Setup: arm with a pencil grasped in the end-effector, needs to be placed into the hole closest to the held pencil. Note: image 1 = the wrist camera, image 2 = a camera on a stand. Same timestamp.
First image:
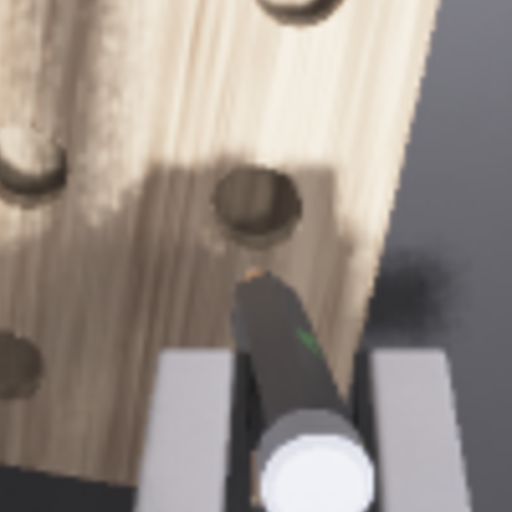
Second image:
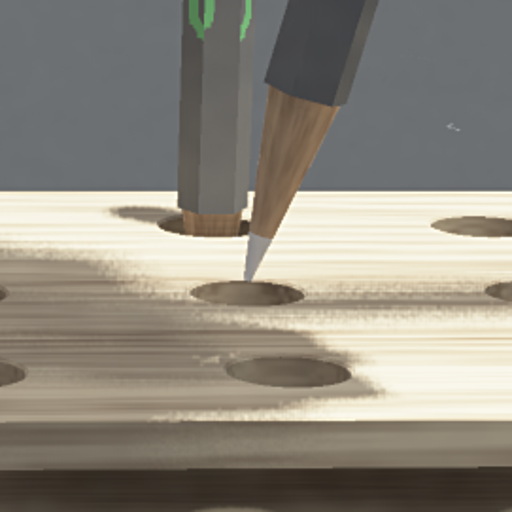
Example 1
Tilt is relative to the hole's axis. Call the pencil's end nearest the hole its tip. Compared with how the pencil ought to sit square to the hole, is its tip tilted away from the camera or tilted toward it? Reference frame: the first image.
Away from the camera
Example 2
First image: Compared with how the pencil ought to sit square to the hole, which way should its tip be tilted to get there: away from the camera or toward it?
Toward it
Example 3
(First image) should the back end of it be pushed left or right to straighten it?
left
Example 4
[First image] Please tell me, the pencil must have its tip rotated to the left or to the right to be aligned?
To the right.
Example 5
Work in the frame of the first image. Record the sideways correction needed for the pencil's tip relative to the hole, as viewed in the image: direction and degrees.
Right, 4°
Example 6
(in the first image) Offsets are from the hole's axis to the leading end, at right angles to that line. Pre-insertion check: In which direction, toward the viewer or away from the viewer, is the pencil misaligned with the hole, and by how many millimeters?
Away from the viewer, 5.4 mm
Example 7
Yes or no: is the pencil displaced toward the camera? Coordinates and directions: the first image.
No
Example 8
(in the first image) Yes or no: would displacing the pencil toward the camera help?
Yes
